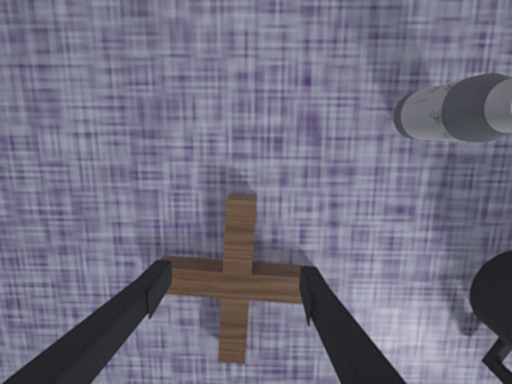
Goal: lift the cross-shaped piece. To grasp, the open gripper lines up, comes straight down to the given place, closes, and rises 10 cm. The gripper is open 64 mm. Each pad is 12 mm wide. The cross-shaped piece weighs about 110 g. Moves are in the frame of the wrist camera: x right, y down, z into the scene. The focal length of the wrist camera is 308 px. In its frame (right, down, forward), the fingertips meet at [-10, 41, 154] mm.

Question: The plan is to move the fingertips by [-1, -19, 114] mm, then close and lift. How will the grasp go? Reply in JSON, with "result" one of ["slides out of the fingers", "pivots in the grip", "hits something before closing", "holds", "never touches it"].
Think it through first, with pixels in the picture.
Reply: Open fingertips: [206, 215] and [280, 218]
Their height above the table: 14 mm
Way in: clear.
The fingers overlap it by 12 mm from their tips.
Width at the pads: 24 mm
Once gripped, the pads press on it head-on.
Weight: about 110 g
Center of mass: [237, 279], 59 mm horizontally from the middle of where it's gripped
The pads can hold that.
Answer: {"result": "holds"}

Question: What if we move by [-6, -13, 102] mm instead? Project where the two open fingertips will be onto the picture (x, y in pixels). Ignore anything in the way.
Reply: [197, 224] and [274, 227]

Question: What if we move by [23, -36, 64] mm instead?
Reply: [229, 197] and [319, 200]

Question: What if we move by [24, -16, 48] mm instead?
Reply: [227, 228] and [325, 232]

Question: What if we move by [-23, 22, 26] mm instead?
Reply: [143, 297] and [253, 302]
